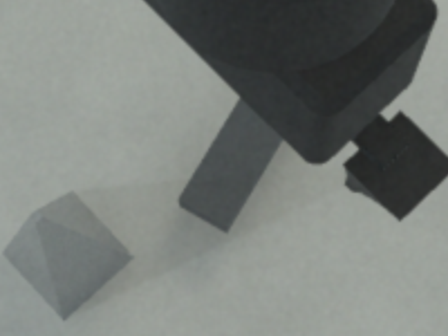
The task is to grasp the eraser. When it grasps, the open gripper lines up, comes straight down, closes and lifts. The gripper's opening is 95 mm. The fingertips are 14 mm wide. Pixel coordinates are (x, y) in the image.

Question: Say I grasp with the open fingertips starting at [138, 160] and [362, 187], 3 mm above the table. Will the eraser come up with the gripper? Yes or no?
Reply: Yes
